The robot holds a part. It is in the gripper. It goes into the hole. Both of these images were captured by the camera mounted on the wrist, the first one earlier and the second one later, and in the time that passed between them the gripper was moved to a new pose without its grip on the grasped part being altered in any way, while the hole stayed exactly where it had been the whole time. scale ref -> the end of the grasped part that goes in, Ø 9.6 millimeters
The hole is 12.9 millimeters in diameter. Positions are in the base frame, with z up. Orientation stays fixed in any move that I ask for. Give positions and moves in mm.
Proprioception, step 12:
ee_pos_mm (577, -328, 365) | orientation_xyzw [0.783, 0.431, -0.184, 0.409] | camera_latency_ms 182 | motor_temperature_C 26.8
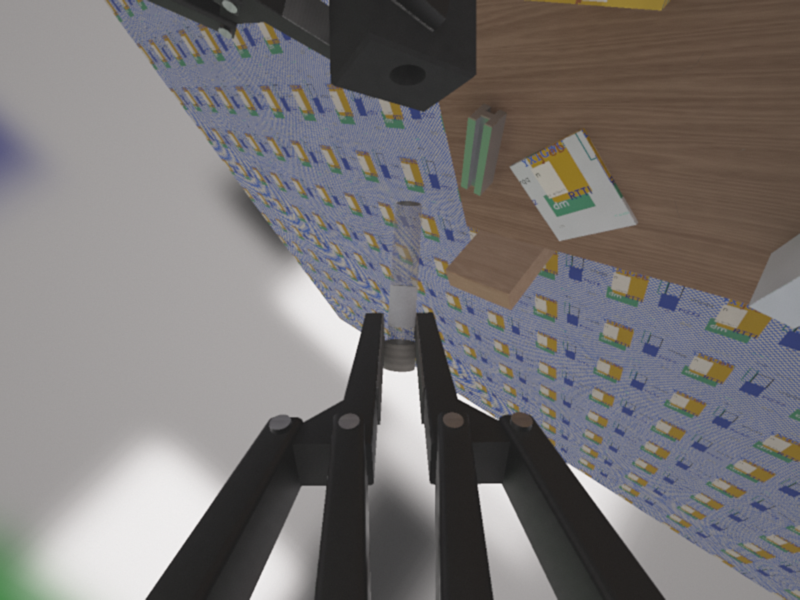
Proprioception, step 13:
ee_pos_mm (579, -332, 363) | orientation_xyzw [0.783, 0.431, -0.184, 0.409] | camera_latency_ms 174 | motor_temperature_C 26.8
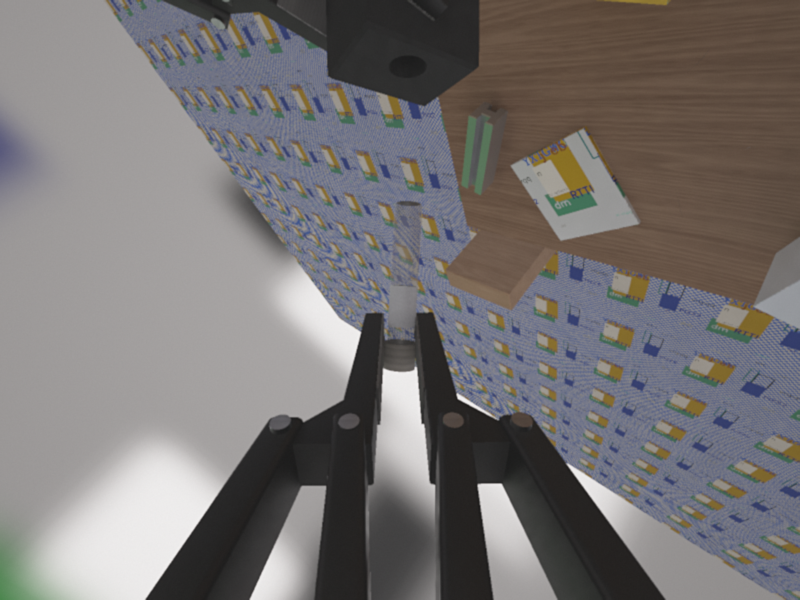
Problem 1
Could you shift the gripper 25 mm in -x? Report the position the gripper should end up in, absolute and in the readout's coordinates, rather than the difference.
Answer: (554, -332, 363)
